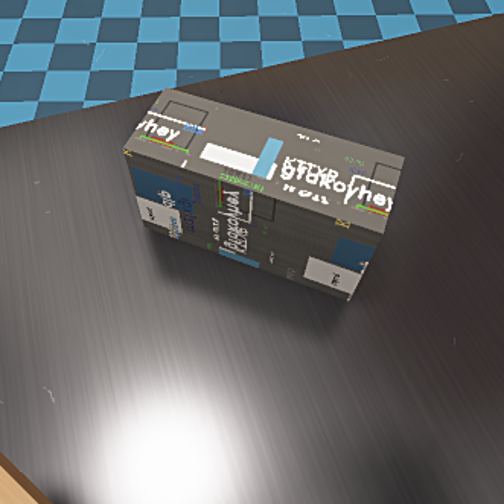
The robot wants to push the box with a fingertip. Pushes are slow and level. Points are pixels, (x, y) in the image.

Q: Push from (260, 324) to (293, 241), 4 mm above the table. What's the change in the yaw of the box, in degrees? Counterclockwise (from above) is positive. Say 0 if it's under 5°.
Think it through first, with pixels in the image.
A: In the image, it goes mostly up.
The center of mass is at (259, 196). Projected to the push's height, it's at (256, 225).
The push's line passes right of the center of mass.
Pushing up, right of the center of mass, turns it counterclockwise.
Answer: 28
